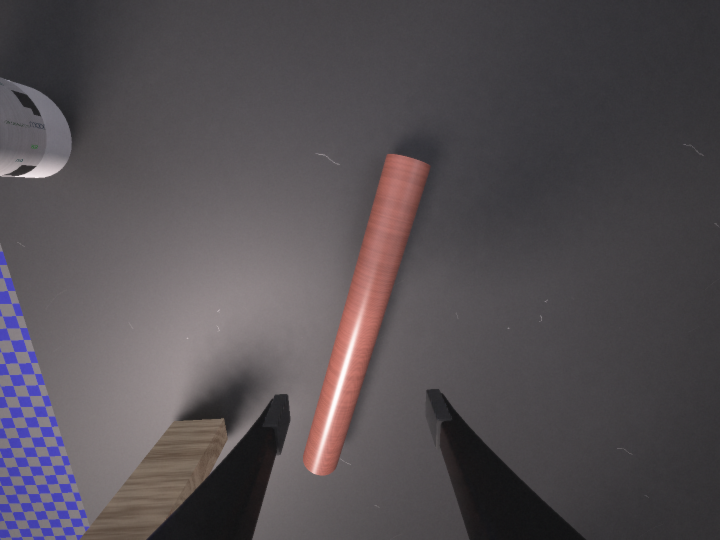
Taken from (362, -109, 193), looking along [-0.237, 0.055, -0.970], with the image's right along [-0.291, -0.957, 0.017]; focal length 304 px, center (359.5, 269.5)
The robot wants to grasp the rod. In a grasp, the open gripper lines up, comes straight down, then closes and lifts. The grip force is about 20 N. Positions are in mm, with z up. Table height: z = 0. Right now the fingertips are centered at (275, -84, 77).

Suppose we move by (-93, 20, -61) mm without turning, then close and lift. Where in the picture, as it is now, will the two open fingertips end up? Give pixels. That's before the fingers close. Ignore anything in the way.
(325, 463) and (409, 460)

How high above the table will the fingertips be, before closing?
16 mm

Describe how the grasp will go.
A finger hits the rod on the way in.

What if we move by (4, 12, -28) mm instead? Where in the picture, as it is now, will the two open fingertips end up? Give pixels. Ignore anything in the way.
(276, 369) and (389, 366)

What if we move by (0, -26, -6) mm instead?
(347, 383) and (478, 379)

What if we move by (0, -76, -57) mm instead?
(427, 310) and (525, 307)

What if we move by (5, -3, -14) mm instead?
(298, 375) and (422, 371)
